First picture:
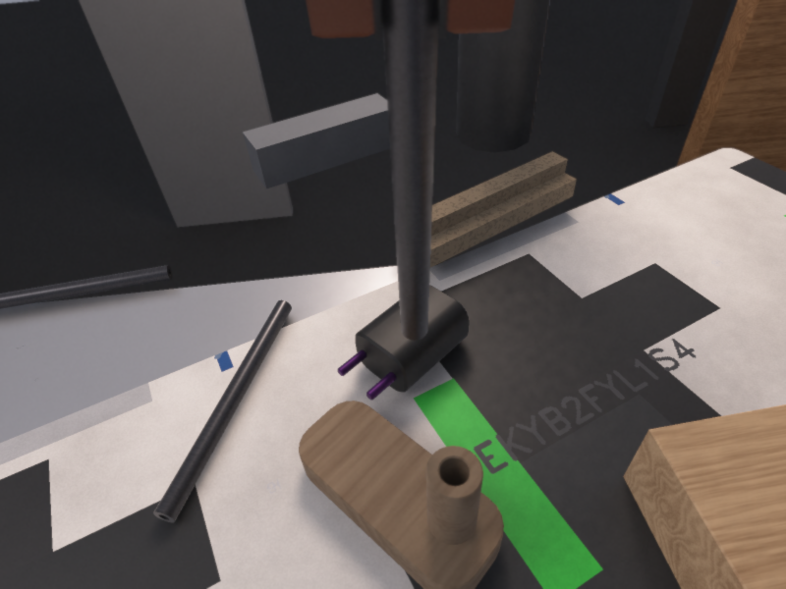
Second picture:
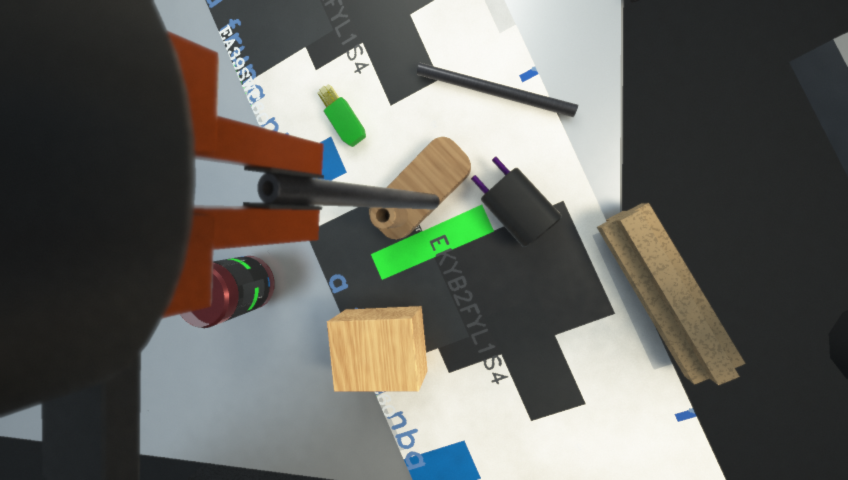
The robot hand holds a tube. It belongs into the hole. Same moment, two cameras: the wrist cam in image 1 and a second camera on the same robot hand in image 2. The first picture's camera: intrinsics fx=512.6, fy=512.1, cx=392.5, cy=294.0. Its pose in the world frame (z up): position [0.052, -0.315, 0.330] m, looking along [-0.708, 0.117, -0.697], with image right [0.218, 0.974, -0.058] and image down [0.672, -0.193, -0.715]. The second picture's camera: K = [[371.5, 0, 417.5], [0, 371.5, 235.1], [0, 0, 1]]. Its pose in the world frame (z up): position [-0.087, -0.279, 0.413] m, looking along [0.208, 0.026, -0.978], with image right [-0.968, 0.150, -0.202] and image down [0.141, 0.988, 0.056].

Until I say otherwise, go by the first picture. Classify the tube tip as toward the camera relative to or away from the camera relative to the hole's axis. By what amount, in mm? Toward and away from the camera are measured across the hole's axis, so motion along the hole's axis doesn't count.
35.5 mm away
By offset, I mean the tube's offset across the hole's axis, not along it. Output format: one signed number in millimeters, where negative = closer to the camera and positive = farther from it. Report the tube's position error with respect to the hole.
35.5
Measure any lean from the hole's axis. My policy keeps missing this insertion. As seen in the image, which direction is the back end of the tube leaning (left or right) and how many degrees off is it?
Right, 2 degrees
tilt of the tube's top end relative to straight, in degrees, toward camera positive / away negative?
+13°
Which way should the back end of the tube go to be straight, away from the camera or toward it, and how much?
Away from the camera, 13 degrees.
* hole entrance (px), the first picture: x=454, y=471
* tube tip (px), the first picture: x=414, y=328
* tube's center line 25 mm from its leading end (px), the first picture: x=413, y=285
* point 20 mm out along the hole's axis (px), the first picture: x=456, y=436
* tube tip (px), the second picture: x=432, y=201
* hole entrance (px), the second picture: x=382, y=215
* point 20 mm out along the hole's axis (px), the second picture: x=372, y=215
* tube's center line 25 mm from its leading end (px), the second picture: x=412, y=200
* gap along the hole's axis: 24.9 mm
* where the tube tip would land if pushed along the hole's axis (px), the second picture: x=438, y=203
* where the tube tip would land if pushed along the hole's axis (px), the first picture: x=416, y=375
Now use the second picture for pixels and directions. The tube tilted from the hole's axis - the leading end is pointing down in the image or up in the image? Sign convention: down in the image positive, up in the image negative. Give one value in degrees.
0
